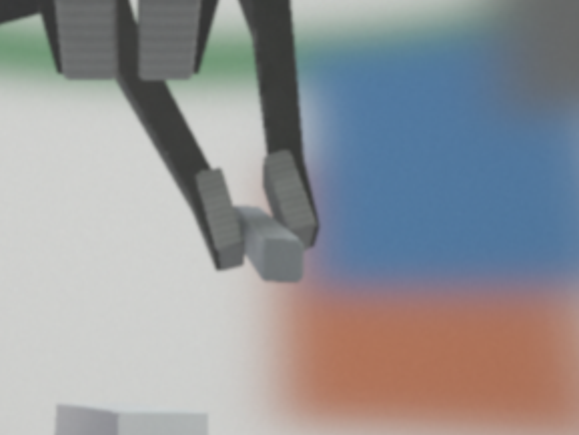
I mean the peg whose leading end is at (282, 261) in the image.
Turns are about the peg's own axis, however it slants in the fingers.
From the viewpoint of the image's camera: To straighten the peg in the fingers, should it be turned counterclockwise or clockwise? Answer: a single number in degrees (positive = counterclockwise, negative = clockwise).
16
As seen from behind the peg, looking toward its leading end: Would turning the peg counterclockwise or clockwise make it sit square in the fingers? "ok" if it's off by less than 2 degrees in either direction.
clockwise
